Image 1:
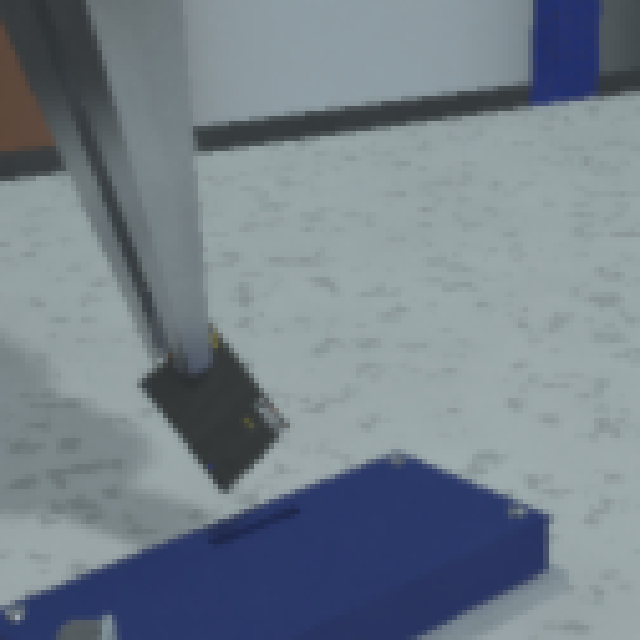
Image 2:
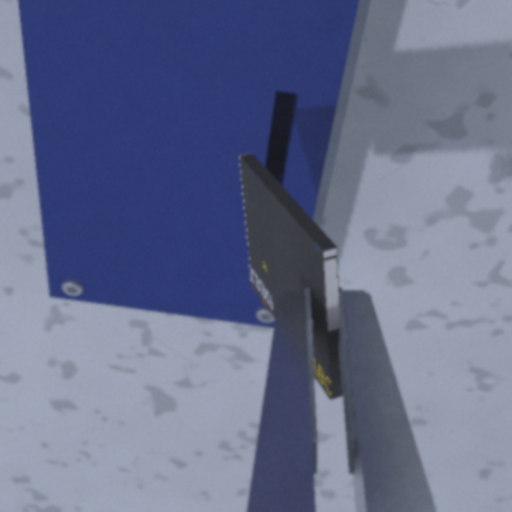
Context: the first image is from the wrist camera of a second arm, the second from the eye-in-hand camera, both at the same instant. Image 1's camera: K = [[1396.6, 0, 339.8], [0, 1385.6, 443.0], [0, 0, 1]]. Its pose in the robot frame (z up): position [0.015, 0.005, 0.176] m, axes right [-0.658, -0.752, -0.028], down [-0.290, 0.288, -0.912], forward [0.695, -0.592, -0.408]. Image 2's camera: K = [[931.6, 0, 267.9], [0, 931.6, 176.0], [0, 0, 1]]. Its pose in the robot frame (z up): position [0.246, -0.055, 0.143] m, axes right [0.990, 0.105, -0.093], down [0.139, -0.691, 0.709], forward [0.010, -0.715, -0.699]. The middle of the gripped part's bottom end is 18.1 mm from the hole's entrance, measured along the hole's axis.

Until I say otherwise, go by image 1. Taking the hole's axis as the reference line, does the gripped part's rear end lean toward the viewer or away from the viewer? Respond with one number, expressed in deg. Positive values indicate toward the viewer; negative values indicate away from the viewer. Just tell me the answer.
-7

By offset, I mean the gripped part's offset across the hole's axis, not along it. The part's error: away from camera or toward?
Toward the camera.

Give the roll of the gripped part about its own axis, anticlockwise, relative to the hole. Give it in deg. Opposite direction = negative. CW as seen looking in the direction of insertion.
8

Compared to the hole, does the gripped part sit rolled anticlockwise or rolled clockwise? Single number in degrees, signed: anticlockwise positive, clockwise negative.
8
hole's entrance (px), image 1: x=255, y=526
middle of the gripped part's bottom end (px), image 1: x=258, y=460
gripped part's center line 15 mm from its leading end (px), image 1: x=219, y=409
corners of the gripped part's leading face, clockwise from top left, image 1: x=285, y=429, x=291, y=428, x=228, y=493, x=223, y=494
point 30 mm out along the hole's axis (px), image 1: x=248, y=409
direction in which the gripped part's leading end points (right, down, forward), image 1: [0.56, 0.77, 0.29]
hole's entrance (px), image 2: x=278, y=147
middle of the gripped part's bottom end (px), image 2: x=251, y=221
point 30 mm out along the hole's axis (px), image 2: x=261, y=283
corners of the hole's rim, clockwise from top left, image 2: x=275, y=90, x=298, y=93, x=280, y=199, x=260, y=196
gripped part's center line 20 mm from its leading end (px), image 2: x=299, y=282
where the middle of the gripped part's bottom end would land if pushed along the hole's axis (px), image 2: x=262, y=143
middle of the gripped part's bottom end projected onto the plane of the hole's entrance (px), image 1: x=262, y=531
